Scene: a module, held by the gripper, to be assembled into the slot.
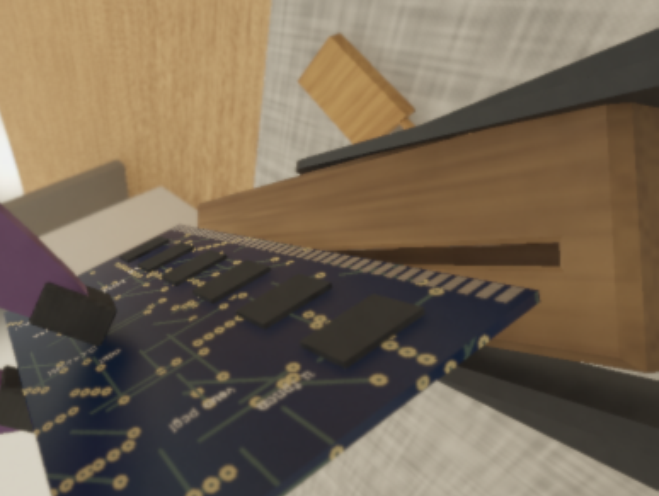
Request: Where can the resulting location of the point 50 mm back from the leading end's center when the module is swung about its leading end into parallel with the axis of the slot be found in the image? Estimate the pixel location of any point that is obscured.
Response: (45, 235)
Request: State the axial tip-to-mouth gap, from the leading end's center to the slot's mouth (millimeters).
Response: 8 mm
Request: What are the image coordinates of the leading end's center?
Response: (277, 244)
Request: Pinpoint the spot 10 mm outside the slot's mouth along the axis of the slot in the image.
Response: (263, 256)
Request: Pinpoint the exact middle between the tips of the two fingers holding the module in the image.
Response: (84, 366)
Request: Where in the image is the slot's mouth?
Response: (300, 257)
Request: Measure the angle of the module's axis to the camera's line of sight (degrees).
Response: 56.8°
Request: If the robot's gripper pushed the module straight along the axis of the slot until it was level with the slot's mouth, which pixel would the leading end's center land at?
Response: (309, 246)
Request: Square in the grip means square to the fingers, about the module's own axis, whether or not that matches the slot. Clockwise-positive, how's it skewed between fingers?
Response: -13.6°
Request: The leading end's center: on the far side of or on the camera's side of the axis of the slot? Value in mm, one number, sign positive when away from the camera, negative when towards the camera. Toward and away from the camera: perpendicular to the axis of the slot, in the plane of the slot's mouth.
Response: -3
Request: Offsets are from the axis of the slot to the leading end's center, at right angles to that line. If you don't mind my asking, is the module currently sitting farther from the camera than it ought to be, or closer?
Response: closer
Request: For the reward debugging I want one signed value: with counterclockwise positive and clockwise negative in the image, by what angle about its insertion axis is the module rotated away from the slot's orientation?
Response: -10.6°
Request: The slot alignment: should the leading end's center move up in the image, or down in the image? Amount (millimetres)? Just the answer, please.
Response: Down, 3 mm
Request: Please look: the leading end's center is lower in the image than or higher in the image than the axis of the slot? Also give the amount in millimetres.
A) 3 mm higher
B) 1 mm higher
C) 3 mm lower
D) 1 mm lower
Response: A
